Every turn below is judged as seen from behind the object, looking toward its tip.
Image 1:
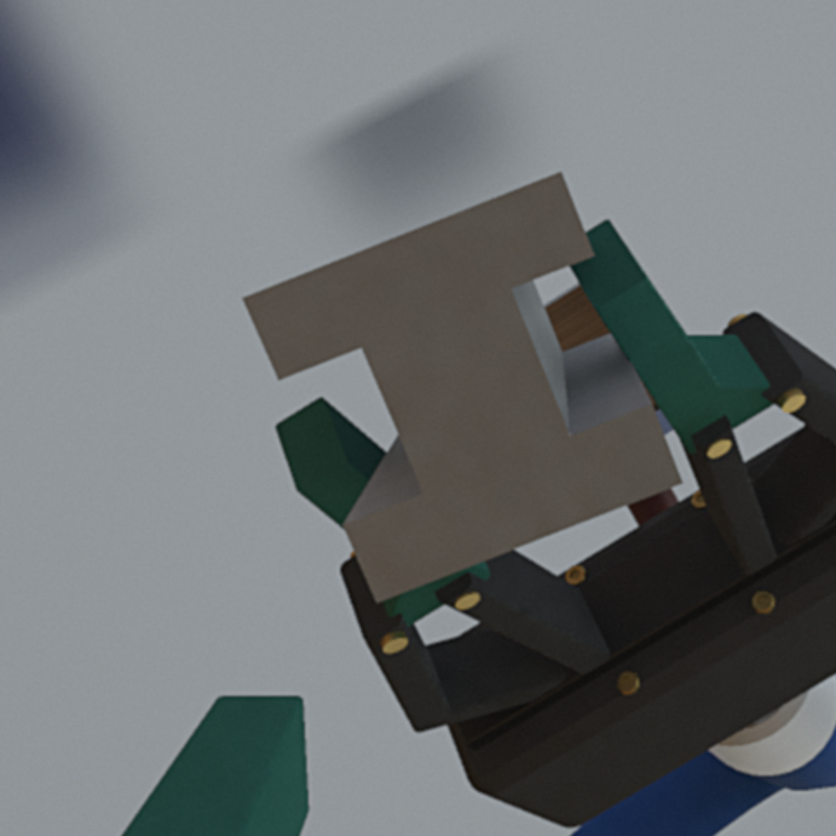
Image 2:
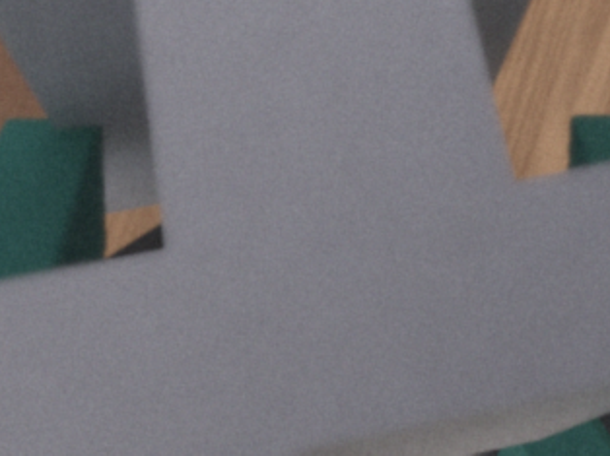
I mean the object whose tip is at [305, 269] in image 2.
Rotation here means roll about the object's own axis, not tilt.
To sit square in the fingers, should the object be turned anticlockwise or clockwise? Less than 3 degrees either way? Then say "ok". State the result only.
clockwise

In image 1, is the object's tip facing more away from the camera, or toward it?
toward

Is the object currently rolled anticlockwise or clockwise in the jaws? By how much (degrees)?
anticlockwise, 10.2 degrees
